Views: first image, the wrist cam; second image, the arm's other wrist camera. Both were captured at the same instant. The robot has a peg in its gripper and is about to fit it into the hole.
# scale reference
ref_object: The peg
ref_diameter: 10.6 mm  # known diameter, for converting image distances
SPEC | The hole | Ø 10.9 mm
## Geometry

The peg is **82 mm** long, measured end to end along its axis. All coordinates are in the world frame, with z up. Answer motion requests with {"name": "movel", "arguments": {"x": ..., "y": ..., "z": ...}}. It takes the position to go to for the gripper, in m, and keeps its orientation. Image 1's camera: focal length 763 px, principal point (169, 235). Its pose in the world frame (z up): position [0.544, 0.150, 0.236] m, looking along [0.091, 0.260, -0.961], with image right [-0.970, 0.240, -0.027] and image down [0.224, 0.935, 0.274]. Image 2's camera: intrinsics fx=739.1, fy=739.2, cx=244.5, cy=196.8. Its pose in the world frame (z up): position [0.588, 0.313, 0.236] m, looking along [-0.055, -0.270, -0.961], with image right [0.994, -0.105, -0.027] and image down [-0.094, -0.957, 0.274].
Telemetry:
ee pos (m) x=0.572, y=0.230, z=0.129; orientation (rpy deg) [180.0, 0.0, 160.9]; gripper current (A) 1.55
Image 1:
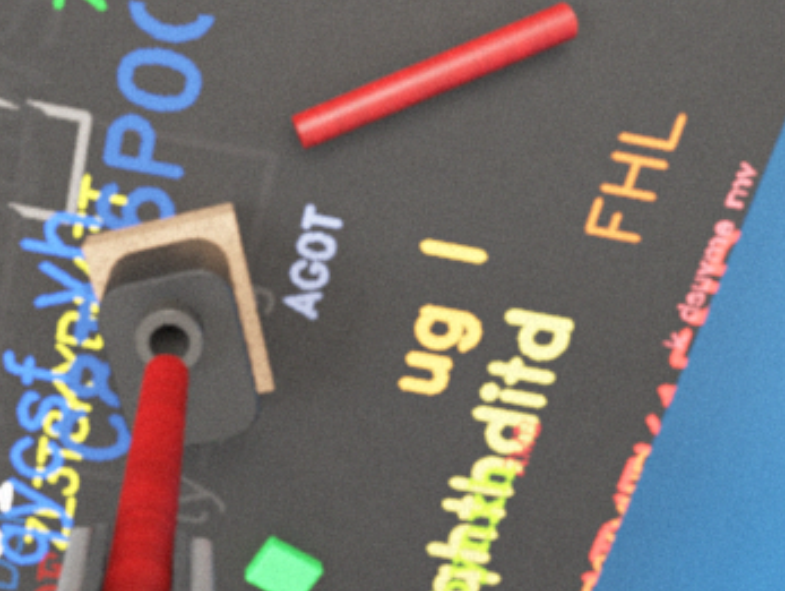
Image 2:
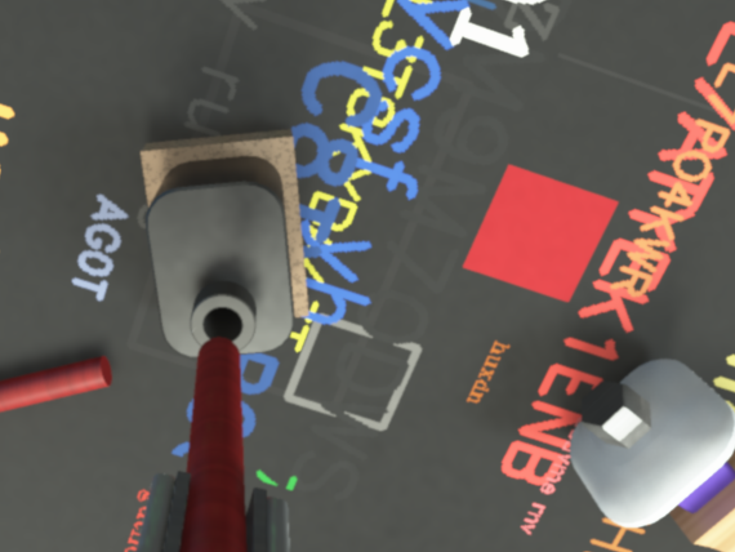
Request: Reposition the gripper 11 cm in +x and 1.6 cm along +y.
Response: {"name": "movel", "arguments": {"x": 0.682, "y": 0.246, "z": 0.129}}
